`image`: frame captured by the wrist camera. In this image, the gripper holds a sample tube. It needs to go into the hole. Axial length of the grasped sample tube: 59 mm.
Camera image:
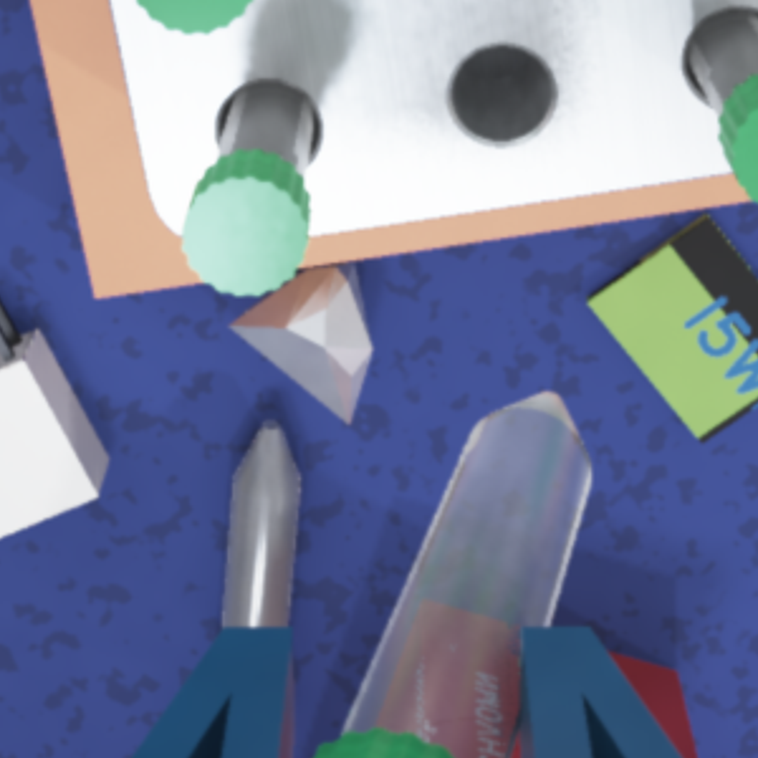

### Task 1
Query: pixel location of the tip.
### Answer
(549, 405)
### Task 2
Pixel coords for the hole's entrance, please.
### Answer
(501, 95)
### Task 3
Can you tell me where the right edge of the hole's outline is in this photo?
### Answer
(551, 87)
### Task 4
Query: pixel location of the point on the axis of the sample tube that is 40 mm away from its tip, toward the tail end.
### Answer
(441, 706)
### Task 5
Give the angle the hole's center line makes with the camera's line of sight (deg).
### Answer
19°
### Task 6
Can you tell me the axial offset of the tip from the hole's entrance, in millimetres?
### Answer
63.5 mm
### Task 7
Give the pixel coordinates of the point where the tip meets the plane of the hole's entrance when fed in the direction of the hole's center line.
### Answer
(508, 155)
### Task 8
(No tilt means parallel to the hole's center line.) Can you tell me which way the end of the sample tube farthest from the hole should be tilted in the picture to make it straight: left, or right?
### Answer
Right
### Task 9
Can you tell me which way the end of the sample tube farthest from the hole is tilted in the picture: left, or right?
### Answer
Left
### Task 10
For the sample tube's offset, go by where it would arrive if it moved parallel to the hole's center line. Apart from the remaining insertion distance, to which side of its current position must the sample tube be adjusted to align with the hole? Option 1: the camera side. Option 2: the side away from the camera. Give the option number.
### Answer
1
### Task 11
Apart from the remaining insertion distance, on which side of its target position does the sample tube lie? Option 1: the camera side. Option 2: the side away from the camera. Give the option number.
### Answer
2
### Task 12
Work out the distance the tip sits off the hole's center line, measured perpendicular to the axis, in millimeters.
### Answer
7.9 mm
